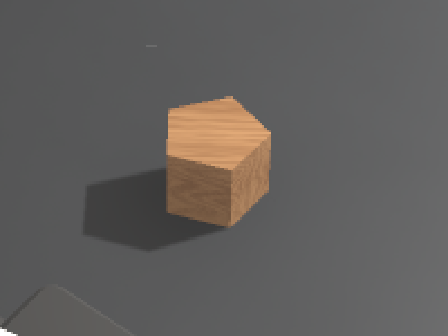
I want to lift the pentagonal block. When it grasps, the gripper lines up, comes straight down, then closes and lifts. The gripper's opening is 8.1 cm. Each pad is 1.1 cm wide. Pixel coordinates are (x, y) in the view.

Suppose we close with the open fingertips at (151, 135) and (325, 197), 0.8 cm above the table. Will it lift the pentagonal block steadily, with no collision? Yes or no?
Yes
